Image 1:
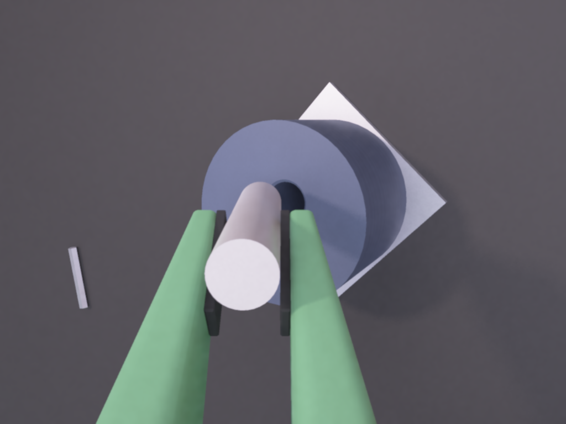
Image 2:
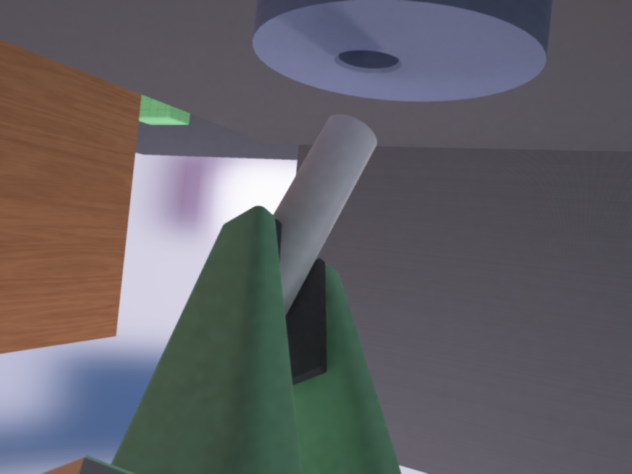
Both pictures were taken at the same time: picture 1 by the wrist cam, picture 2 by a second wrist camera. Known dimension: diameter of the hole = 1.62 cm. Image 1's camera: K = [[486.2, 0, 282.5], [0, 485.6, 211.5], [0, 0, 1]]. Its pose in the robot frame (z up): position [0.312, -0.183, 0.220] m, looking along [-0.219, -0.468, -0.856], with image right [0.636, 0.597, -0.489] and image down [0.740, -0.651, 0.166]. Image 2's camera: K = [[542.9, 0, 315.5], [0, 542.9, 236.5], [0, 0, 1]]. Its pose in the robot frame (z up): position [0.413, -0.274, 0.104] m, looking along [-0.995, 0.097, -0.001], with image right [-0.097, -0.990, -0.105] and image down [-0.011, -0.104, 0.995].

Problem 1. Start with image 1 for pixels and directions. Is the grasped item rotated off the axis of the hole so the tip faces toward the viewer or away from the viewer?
away
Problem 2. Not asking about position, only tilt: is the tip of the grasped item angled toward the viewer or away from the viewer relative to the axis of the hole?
away
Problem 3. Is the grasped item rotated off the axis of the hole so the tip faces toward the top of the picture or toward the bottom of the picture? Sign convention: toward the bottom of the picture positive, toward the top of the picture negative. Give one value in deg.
-9.9
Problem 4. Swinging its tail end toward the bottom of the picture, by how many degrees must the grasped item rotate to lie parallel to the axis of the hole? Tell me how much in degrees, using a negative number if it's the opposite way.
-9.9
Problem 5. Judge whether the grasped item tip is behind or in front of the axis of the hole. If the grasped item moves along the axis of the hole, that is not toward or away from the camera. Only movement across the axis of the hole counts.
in front
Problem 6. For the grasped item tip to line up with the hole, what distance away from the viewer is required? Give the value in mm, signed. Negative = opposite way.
1.3
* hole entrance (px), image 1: (285, 202)
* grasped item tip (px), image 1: (260, 202)
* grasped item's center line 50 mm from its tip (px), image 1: (251, 238)
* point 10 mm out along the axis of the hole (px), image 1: (272, 206)
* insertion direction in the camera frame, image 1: [0.49, -0.17, 0.86]
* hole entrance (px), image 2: (368, 62)
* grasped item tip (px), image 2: (351, 133)
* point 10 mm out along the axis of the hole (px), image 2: (364, 99)
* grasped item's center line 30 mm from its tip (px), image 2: (301, 224)
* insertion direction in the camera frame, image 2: [0.10, -0.99, 0.00]
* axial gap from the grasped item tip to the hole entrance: 18.8 mm
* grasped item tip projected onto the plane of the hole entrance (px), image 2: (359, 63)
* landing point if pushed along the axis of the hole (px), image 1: (286, 195)
